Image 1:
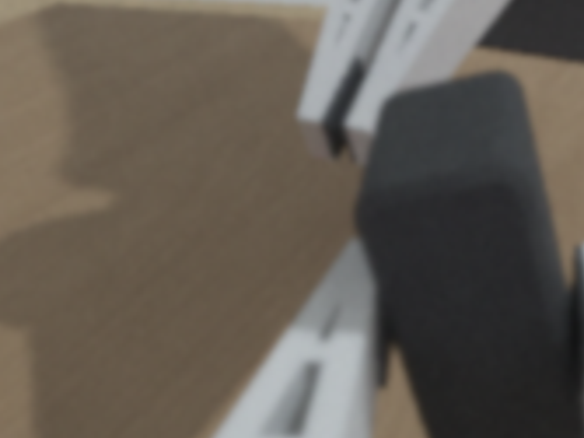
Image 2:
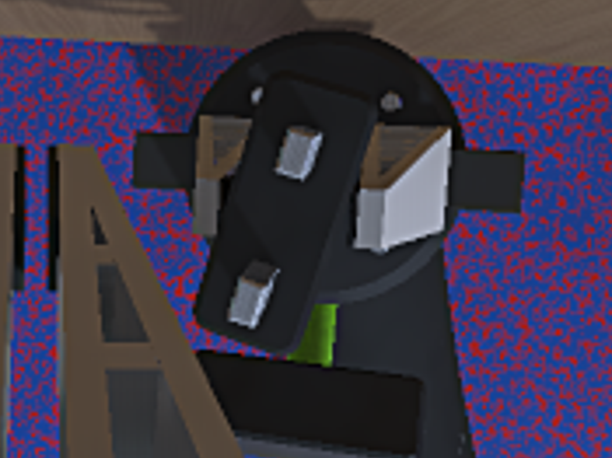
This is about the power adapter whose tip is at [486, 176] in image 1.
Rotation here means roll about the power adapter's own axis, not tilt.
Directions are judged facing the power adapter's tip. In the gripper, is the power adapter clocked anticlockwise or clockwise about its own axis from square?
Clockwise

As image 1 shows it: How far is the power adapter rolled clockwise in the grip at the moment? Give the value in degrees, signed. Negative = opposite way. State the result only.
-14

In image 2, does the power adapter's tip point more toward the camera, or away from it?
Toward
